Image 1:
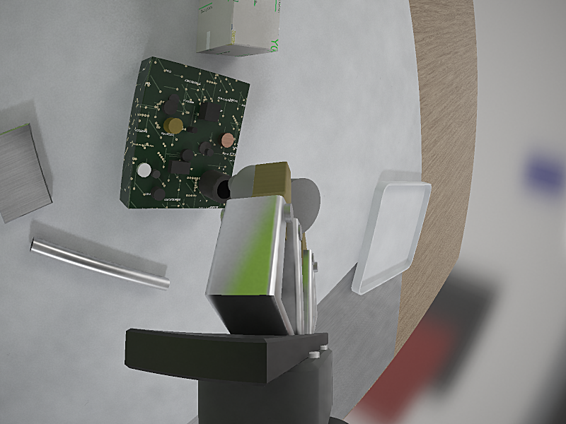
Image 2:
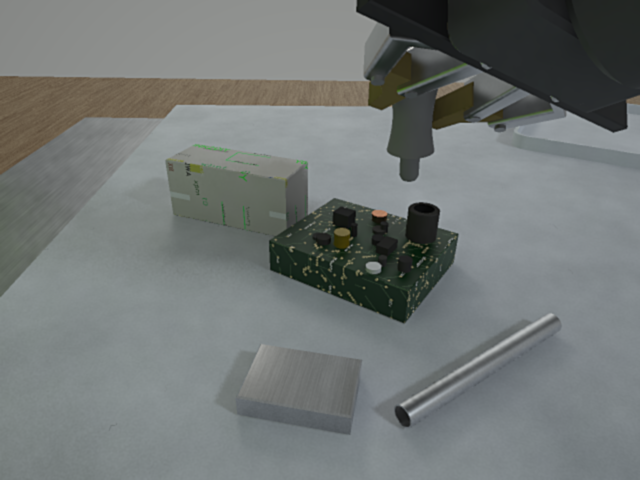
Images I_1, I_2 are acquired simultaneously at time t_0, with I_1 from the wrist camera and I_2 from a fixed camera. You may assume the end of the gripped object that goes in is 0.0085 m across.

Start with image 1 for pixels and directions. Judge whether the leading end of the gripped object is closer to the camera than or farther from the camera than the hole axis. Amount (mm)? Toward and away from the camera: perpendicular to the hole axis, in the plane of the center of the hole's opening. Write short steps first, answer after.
Image 1: tip at [234, 183], hole at [225, 189]
Image 2: tip at [408, 178], hole at [424, 208]
Let g be the gap along the axis, d the offset away from image 1's camera, and s the offset downward in image 1
s ≈ -4.4 mm
In image 1 it looks 2.6 mm out along the axis: 0.59 g + 0.81 d + 0.02 s = 2.6
In image 2 it looks 12.3 mm out along the axis: 0.9 g + 0.35 d - 0.25 s = 12.3
Solving: g = 15.6 mm, d = -8.0 mm
Answer: 8.0 mm closer
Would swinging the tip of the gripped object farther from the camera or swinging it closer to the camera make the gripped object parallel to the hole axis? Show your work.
If it were straight, the gripped object would be seen about 37° from end-on
It's seen about 33° from end-on
Its back end leans 37 - 33 = 4° closer to the camera, so its tip points farther from the camera
Answer: Closer
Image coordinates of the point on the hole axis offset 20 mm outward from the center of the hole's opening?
[249, 200]
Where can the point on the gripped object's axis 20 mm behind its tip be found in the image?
[261, 193]
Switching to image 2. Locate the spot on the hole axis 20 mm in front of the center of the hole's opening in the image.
[429, 167]
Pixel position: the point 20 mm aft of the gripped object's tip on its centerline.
[411, 135]
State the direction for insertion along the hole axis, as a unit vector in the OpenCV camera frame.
[-0.01, 0.87, 0.50]
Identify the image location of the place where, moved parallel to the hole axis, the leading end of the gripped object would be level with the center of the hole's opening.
[405, 210]
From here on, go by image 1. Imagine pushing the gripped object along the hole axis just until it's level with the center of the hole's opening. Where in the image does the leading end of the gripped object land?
[216, 176]
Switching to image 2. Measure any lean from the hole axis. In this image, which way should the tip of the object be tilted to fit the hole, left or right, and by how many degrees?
Left, 3 degrees
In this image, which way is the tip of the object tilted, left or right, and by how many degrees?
Right, 3 degrees
